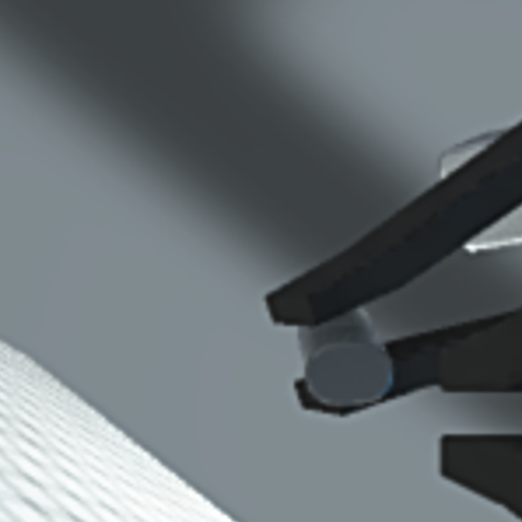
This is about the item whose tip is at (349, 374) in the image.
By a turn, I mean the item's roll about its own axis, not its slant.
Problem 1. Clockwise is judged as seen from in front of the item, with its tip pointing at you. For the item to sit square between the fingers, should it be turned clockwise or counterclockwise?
Counterclockwise
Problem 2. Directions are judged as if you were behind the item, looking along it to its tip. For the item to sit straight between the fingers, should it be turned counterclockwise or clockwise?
Clockwise
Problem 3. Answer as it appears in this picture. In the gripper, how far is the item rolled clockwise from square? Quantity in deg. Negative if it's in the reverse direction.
15
